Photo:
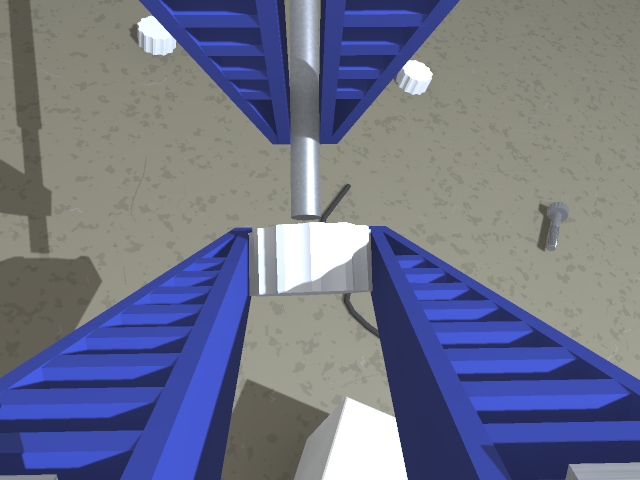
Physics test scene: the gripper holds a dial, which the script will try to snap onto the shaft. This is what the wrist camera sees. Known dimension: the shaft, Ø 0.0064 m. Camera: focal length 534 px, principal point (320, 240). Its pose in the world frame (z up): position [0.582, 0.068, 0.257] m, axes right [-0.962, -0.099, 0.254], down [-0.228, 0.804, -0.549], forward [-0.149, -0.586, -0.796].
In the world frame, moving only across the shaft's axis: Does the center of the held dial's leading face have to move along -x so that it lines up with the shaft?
no
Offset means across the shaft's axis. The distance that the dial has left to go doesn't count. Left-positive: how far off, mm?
-0.8 mm
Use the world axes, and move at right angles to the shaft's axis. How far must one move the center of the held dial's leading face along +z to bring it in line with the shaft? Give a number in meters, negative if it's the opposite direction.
0.0008
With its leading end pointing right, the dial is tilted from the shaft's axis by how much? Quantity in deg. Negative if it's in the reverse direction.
-1
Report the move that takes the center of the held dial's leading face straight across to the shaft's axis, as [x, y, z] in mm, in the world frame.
[0.9, 0.6, 0.8]
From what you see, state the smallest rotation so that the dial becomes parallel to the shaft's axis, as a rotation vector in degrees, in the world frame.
[1, -1, -2]
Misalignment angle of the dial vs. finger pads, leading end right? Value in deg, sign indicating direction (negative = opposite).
-1
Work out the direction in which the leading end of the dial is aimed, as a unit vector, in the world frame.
[0.25, -0.87, 0.43]
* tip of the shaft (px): (305, 217)
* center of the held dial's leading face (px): (309, 232)
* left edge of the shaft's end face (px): (290, 217)
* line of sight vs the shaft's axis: 79°
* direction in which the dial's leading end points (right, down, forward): [-0.04, -0.99, 0.13]
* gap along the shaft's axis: 0.0030 m
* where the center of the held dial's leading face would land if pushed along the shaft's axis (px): (309, 218)
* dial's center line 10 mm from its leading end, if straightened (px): (310, 278)
